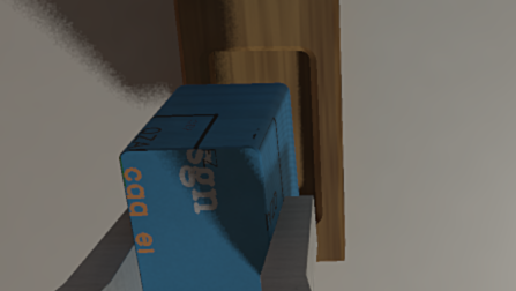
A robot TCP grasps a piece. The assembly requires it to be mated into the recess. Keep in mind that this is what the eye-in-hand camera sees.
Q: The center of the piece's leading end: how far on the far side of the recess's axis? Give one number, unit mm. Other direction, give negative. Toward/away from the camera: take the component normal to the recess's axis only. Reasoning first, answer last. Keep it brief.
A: Leading end at (243, 183), recess at (263, 141)
Gap along the axis ≈ 27.4 mm
Pushed straight in, it lands at (259, 133)
Its miss has a component of 6.5 px towards the camera
Scale that way ≈ 3.2 px/mm
Offset = 6.5 / 3.2 = 2.0 mm
=> -2.0

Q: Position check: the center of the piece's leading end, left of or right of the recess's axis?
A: Left

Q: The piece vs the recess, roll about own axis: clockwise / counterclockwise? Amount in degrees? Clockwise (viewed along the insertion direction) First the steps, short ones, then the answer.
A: Across its leading end, its midline runs from (188, 185) to (298, 182)
Matched to the recess, that would run from (188, 183) to (298, 183)
So it's rolled about 2° counterclockwise
=> Counterclockwise, 2 deg

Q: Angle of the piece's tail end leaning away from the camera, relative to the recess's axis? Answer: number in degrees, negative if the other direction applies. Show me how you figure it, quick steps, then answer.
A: If it were straight, the piece would be seen about 31° from end-on
It's seen about 31° from end-on
Its tail end leans 31 - 31 = 0°
=> 0
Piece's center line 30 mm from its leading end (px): (211, 253)
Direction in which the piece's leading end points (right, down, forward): [-0.03, -0.33, 0.94]
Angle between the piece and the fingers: 1 deg
